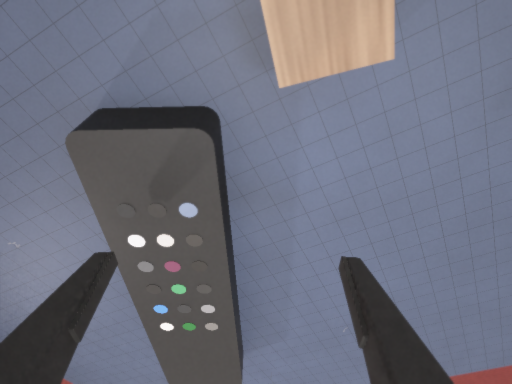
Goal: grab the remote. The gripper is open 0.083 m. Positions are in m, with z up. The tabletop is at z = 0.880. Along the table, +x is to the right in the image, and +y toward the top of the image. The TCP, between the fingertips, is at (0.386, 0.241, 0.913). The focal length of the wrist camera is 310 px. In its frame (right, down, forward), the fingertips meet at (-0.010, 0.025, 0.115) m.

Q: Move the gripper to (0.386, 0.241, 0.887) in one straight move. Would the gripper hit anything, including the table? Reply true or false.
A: true

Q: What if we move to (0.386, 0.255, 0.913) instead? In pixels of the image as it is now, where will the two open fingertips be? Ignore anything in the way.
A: (105, 229) and (346, 234)
